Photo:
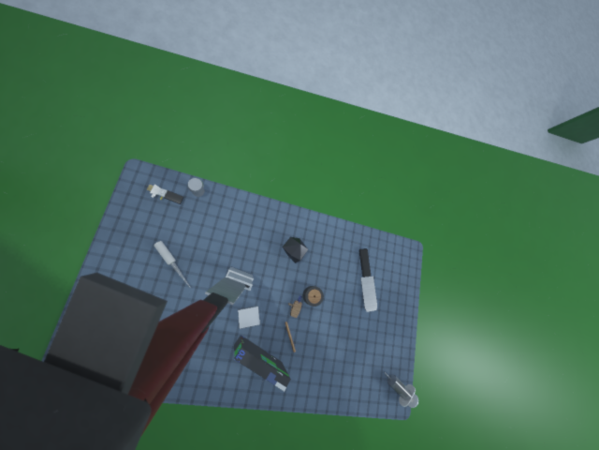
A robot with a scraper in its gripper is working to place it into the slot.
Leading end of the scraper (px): (236, 281)
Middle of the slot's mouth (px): (238, 283)
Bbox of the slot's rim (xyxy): [227, 278, 250, 288]
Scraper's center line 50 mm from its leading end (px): (224, 293)
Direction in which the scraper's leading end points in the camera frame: [-0.03, -0.01, 1.00]
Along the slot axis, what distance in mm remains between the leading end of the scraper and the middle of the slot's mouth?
Can't tell exactly from nearly end-on: about 0 to 28 mm. A look from the side would help.
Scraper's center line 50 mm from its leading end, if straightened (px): (234, 290)
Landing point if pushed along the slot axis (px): (236, 278)
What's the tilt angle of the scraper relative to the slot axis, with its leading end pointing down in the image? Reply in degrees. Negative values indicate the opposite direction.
-4
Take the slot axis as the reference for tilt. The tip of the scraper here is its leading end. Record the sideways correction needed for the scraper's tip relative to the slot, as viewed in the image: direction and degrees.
Left, 11°
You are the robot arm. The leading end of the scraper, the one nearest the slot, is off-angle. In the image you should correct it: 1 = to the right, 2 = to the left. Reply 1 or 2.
2
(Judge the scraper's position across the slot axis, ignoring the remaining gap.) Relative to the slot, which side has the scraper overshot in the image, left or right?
Left
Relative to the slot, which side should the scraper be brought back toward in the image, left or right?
Right
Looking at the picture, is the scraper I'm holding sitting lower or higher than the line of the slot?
higher
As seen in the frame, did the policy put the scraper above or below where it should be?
Above
